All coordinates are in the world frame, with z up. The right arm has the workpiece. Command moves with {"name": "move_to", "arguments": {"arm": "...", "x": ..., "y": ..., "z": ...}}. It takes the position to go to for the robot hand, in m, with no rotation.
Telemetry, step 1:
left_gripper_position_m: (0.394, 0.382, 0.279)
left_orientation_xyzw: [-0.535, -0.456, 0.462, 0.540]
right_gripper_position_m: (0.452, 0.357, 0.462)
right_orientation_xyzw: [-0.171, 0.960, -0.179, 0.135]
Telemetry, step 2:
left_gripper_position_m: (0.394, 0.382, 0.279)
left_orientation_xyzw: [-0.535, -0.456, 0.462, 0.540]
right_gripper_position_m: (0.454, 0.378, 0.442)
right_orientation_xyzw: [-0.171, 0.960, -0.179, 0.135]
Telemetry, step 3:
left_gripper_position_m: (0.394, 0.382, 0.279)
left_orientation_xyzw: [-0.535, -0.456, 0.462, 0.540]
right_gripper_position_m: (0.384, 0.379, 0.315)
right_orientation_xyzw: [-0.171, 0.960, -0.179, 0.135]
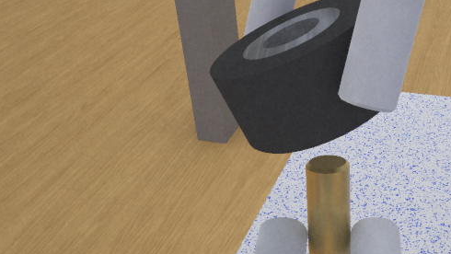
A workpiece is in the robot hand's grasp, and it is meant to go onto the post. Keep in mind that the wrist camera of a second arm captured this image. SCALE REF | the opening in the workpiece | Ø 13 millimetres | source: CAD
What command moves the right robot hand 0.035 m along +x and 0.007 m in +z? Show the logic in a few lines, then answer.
Now at (0.384, 0.379, 0.315)
Move by (0.035, 0.000, 0.007)
x: 0.384 + 0.035 = 0.419
y: 0.379 + 0.000 = 0.379
z: 0.315 + 0.007 = 0.322
So: {"name": "move_to", "arguments": {"arm": "right", "x": 0.419, "y": 0.379, "z": 0.322}}
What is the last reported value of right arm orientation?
[-0.171, 0.960, -0.179, 0.135]
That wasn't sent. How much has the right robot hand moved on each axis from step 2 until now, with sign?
(-0.070, 0.001, -0.127)
